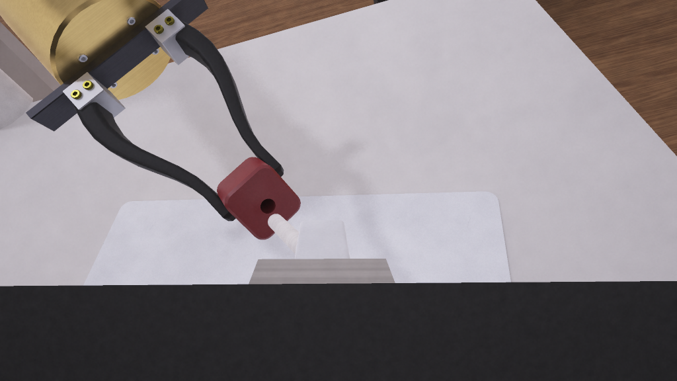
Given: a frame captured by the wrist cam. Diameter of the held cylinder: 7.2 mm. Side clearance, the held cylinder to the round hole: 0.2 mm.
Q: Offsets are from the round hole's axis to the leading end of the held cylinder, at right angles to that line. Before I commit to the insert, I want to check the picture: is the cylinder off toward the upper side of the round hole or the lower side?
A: It's off toward the lower side in the picture.
